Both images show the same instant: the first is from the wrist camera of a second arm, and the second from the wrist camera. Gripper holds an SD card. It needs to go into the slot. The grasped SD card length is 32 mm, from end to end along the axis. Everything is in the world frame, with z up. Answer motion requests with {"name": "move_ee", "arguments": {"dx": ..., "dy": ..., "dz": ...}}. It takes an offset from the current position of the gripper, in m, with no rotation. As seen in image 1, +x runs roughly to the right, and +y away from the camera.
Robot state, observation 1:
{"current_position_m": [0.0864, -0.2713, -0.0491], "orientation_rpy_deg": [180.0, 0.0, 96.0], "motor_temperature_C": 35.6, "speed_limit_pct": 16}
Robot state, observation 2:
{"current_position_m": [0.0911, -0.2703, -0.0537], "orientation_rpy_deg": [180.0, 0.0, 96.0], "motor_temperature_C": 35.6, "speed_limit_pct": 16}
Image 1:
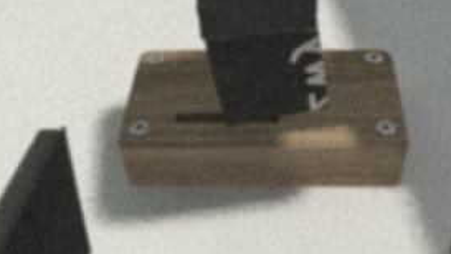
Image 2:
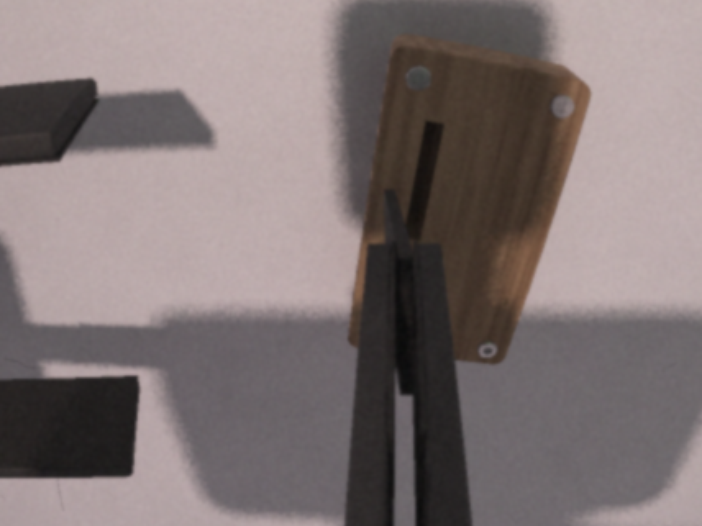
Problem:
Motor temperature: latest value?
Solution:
35.6 C
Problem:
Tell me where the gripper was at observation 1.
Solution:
[0.0864, -0.2713, -0.0491]
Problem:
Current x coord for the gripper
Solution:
0.0911 m
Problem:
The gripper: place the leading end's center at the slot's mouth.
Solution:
{"name": "move_ee", "arguments": {"dx": -0.0121, "dy": 0.0052, "dz": -0.0050}}
